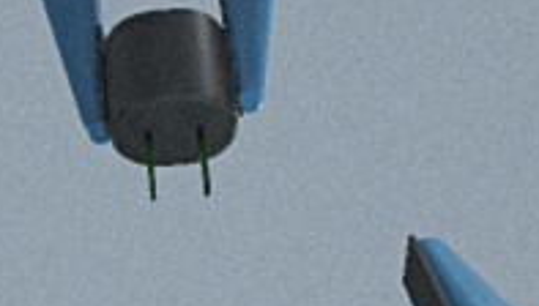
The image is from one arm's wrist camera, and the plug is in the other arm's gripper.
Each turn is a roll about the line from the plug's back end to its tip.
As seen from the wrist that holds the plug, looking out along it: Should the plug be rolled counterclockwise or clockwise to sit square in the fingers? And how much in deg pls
11° clockwise
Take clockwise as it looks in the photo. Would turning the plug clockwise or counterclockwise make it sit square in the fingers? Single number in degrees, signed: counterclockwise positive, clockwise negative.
11
